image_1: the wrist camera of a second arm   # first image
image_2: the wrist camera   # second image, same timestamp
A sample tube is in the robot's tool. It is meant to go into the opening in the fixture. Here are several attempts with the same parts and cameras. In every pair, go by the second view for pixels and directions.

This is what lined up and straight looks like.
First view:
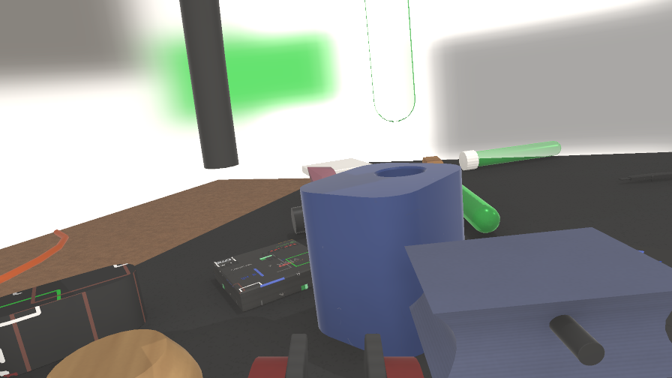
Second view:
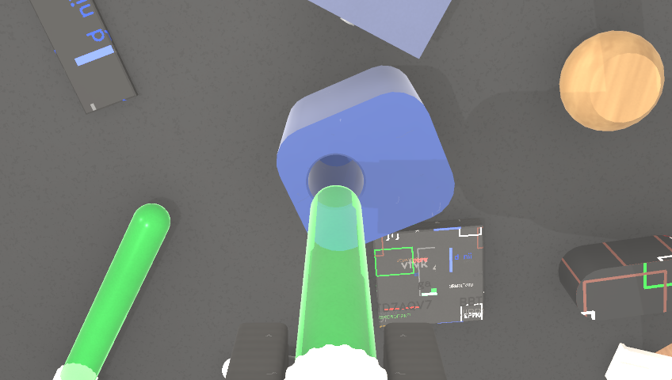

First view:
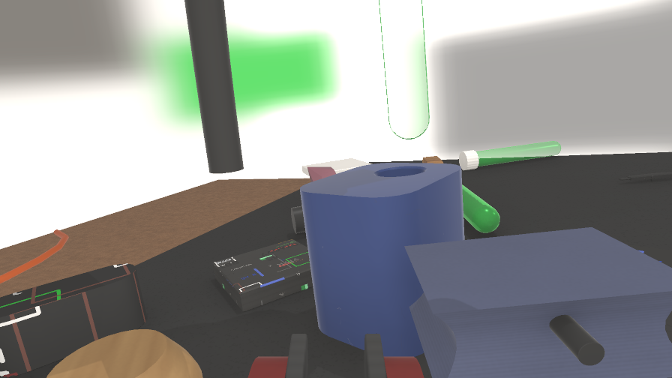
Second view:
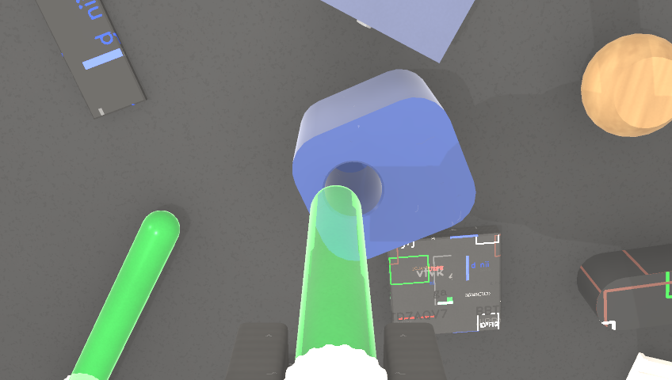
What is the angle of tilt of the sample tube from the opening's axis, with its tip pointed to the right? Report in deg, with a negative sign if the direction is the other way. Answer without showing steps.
0

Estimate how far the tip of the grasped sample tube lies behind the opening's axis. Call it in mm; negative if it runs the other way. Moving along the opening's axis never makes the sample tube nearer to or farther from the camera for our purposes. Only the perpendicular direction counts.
-0.5

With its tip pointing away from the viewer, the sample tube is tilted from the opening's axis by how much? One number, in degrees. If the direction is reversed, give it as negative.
0

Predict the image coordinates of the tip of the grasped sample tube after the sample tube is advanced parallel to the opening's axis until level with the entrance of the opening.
(335, 189)

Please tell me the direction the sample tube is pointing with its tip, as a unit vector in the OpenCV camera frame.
[0.00, -0.33, 0.94]

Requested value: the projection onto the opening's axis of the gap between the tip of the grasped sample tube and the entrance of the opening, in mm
11.6

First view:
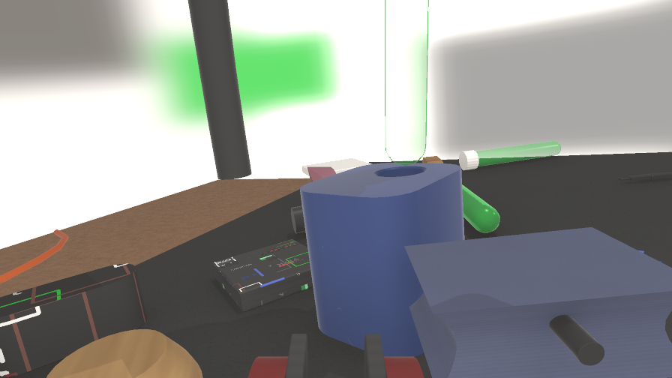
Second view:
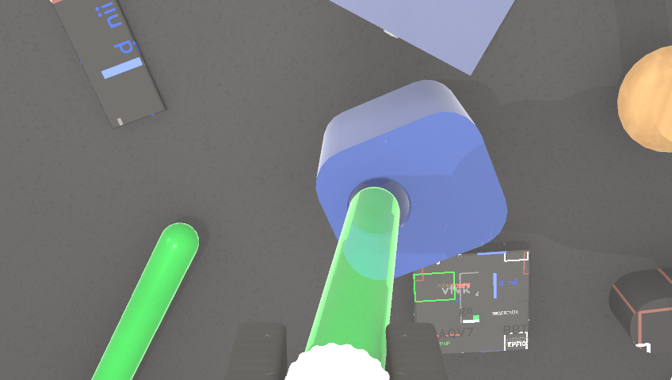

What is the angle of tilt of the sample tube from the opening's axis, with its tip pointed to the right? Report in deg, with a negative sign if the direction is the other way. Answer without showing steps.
6

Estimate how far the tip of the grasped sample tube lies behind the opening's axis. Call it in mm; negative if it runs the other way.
-2.2

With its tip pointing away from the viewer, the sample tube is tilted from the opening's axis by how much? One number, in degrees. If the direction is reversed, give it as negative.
1

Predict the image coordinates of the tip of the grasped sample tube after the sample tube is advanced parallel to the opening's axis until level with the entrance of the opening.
(375, 201)

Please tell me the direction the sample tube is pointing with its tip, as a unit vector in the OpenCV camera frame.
[0.13, -0.33, 0.94]

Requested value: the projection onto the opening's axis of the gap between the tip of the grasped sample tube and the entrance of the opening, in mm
2.4
